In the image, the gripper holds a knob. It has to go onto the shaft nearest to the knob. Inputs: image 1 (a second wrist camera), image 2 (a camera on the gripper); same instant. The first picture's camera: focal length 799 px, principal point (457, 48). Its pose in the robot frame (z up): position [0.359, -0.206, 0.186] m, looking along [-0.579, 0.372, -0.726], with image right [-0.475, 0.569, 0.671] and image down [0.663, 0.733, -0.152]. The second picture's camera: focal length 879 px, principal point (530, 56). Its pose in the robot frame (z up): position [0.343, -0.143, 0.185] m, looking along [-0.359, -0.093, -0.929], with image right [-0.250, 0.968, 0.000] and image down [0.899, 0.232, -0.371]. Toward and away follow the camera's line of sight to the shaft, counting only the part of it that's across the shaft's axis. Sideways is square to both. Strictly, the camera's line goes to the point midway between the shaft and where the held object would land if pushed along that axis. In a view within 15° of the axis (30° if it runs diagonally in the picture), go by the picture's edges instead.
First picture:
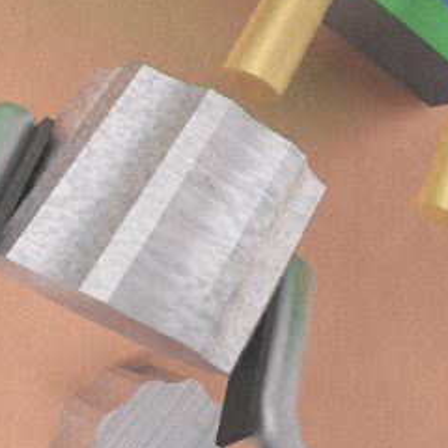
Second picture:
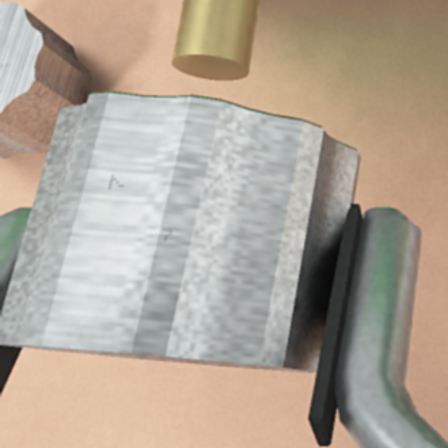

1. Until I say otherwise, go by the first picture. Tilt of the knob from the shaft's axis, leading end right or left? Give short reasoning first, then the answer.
Leading end at (211, 136)
20 mm back along its center line: (109, 301)
If it were straight, that would be at (118, 305)
The difference has a component of 10.0 px left
At about 10.08 px/mm, that's 10.0 / 10.08 = 1.0 mm
Its tail end leans asin(1.0 / 20) = 3° that way, so its leading end points right
So: right
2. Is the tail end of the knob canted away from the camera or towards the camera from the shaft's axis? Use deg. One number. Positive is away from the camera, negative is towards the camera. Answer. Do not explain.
-1
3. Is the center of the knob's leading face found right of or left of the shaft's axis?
left
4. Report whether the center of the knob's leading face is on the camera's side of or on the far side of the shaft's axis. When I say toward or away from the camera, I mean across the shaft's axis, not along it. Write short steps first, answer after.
The first picture: leading end at (211, 136), shaft at (250, 85)
The second picture: leading end at (217, 138), shaft at (210, 68)
Let g be the gap along the axis, d the offset away from the first picture's camera, and s the offset to the right in the first picture
s ≈ -1.0 mm
In the first picture it looks 7.1 mm out along the axis: 0.94 g + 0.34 d = 7.1
In the second picture it looks 1.8 mm across the axis (right is positive): 0.68 d + 0.74 s = 1.8
Solving: g = 6.2 mm, d = 3.7 mm
So: far side
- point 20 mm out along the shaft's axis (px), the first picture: (160, 248)
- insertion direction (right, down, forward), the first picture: [0.33, -0.81, 0.48]
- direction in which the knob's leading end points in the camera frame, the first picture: [0.37, -0.78, 0.50]
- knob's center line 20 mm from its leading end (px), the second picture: (173, 342)
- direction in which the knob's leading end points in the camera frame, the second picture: [0.08, -0.93, 0.37]
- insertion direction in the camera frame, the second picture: [0.02, -0.93, 0.37]
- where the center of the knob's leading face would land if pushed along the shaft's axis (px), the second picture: (226, 81)
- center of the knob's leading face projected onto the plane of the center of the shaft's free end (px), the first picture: (237, 91)
